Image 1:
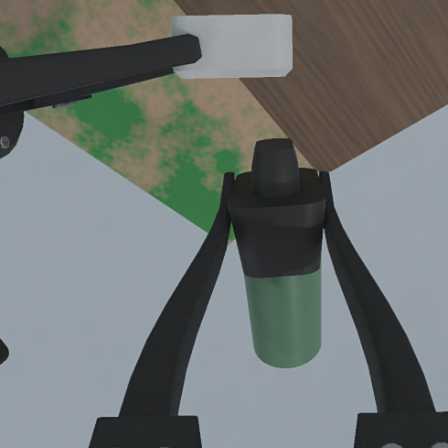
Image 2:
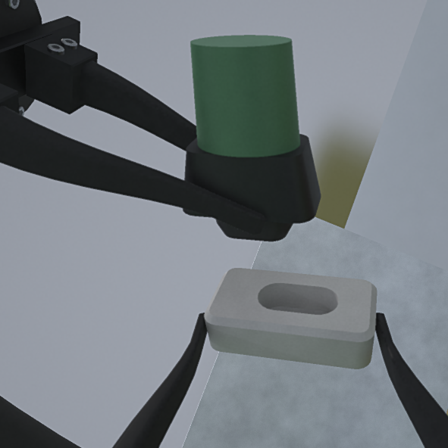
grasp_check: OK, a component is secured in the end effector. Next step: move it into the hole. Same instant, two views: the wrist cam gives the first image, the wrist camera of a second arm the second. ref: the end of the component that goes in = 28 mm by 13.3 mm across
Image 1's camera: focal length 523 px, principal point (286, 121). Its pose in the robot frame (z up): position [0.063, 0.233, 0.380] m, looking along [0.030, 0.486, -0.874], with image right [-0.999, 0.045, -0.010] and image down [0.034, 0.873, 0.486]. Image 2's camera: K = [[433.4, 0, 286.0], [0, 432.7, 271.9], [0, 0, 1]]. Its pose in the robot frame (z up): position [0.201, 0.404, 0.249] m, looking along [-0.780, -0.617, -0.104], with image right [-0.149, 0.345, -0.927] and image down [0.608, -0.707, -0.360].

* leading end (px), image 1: (273, 144)
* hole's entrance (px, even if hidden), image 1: (239, 74)
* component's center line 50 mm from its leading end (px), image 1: (285, 305)
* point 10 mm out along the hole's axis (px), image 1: (240, 105)
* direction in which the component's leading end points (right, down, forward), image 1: [-0.07, -0.99, -0.12]
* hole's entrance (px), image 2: (297, 298)
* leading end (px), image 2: (255, 232)
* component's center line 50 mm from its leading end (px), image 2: (244, 85)
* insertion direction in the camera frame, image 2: [0.04, 0.78, 0.62]
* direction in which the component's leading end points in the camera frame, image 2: [0.02, 0.81, 0.59]
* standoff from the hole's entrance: 20 mm
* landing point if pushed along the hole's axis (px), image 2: (259, 275)
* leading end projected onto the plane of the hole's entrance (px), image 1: (272, 75)
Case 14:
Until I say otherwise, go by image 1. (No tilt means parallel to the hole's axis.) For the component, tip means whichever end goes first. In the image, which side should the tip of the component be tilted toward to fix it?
Right
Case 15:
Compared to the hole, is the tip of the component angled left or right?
Left.
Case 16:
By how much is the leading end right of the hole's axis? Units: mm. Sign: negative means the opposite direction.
10
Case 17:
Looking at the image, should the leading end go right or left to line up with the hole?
left
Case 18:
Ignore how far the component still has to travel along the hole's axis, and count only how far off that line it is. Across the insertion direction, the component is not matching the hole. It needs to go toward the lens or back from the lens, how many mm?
Back from the lens, 17 mm.
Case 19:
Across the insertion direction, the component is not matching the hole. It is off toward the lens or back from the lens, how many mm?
Toward the lens, 17 mm.
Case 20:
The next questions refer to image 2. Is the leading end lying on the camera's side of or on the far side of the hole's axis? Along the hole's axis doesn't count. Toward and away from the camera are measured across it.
far side
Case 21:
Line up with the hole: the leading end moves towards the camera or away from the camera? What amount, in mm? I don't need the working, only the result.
towards, 15 mm
